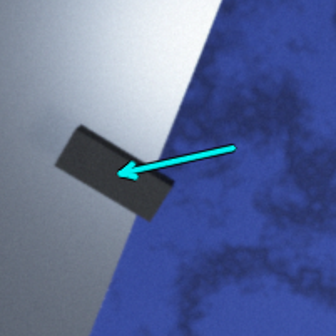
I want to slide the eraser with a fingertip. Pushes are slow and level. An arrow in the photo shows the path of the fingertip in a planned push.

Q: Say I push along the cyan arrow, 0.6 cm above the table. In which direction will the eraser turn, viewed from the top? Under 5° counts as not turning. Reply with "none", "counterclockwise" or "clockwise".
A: clockwise
